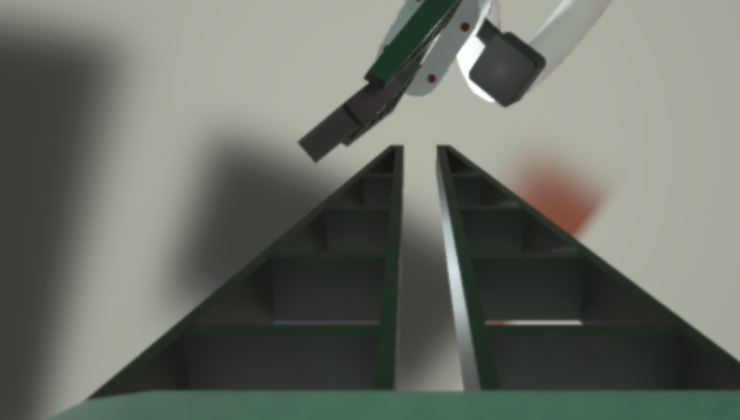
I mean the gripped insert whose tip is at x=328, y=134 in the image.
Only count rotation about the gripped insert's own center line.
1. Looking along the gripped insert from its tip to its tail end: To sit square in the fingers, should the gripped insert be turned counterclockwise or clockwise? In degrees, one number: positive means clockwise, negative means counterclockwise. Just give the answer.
-18
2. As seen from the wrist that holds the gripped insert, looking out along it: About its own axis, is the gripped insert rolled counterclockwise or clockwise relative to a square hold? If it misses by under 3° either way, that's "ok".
Counterclockwise
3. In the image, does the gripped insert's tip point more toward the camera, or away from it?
Toward
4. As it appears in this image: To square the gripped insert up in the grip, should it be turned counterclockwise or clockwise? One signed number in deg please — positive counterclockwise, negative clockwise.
+18
